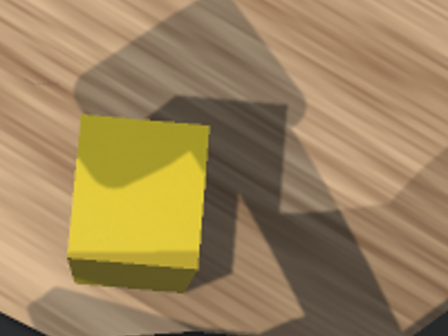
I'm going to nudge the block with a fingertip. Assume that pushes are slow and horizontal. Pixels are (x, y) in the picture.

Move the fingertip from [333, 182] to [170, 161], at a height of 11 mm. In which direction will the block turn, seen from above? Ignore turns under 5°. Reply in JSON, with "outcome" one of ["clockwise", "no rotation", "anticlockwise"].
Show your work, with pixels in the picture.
In the picture, it goes mostly left.
The center of mass is at [136, 211]. Projected to the push's height, it's at [135, 217].
The push's line passes above the center of mass.
Pushing left, above the center of mass, turns it counterclockwise.
Answer: {"outcome": "anticlockwise"}
